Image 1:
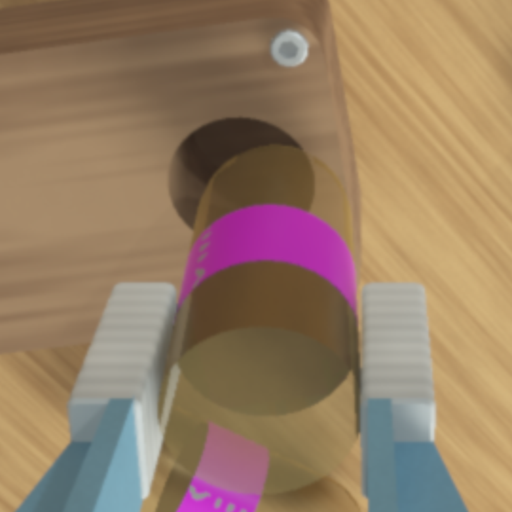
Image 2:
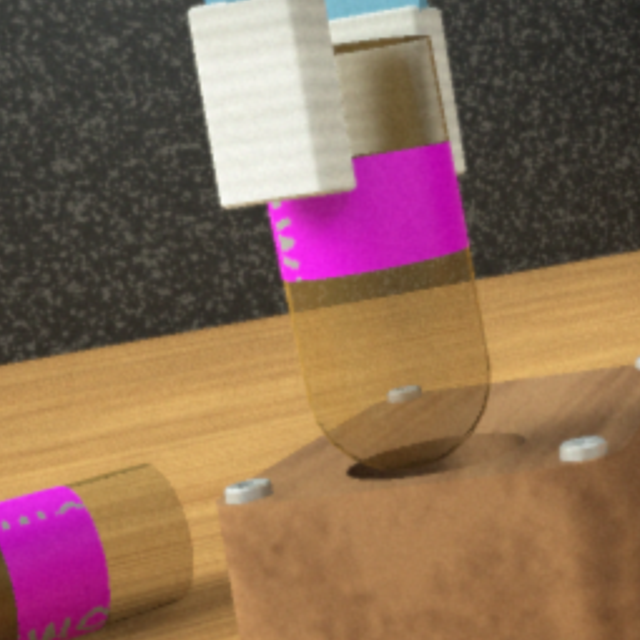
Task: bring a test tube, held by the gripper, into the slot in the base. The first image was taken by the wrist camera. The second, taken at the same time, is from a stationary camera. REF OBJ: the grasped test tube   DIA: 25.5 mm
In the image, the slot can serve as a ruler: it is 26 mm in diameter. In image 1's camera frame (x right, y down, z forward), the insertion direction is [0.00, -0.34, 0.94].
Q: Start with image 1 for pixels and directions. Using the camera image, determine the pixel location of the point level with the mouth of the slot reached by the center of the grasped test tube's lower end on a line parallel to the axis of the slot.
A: (277, 185)

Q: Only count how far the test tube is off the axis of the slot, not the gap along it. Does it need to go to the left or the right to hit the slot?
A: left

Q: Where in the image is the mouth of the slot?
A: (241, 184)

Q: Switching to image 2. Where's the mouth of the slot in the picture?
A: (437, 455)

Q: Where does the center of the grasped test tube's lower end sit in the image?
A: (416, 464)

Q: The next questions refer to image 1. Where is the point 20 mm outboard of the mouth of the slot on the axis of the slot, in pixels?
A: (227, 244)

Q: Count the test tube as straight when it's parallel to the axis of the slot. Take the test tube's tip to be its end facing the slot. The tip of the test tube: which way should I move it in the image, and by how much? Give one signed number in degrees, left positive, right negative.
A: -3°

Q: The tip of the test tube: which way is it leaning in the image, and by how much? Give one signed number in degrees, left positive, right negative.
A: 3°

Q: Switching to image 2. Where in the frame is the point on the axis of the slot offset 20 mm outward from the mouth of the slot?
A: (414, 320)

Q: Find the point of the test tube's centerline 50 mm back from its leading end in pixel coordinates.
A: (349, 114)

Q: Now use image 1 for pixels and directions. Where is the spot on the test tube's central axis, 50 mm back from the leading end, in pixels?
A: (264, 367)

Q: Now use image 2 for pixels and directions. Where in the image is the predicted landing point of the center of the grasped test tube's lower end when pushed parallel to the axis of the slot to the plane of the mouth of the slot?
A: (416, 466)

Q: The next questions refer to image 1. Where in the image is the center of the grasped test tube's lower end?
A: (277, 186)

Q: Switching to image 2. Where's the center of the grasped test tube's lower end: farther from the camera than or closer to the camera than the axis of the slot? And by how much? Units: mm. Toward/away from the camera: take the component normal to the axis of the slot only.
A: closer, 5.6 mm

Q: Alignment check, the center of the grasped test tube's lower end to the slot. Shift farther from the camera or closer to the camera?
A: farther
